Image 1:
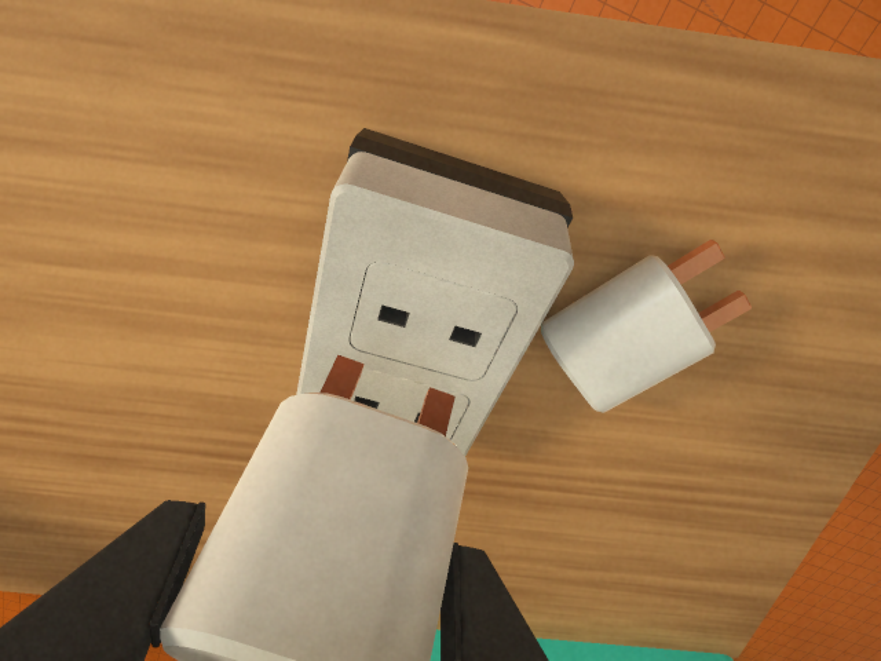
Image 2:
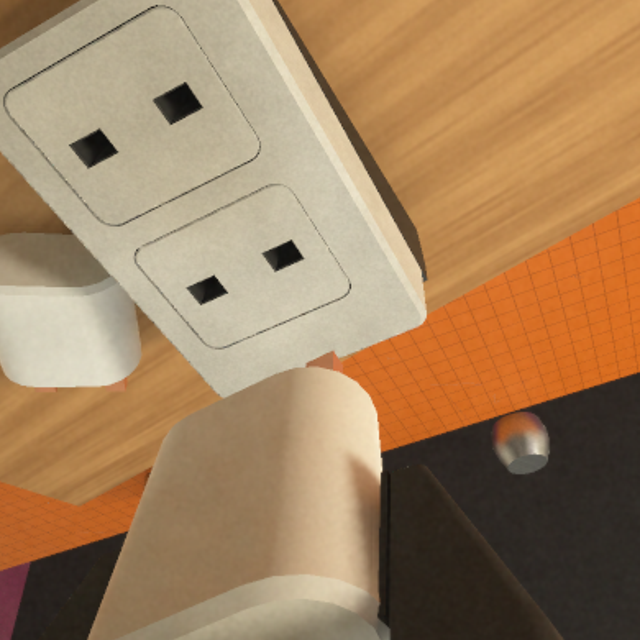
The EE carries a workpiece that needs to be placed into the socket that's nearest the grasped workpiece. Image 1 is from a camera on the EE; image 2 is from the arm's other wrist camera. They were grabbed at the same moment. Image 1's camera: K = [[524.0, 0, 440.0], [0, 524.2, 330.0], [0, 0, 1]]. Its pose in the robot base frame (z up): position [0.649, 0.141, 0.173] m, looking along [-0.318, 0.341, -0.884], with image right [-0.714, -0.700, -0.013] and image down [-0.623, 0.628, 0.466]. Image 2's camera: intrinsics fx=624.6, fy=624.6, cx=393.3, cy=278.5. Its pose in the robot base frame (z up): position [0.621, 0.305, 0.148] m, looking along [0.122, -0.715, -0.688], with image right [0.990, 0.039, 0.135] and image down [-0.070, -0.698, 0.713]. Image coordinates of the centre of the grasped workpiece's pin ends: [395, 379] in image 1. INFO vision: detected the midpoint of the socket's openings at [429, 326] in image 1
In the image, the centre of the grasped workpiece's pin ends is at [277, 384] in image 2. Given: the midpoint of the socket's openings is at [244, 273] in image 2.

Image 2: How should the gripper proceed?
Swing the workpiece's back end 8° away from the viewer, pivoting on its leading end. Shift the workpiece 12.8 mm to the left and 2.4 mm toward the viewer. Then slide it straight in.
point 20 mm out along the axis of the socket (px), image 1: [422, 375]
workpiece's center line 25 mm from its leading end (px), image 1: [361, 474]
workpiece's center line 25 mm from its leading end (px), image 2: [265, 469]
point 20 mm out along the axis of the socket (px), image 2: [229, 323]
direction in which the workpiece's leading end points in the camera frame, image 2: [-0.08, -0.43, 0.90]
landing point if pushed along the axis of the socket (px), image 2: [294, 292]
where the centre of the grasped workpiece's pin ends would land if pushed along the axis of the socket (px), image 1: [413, 292]
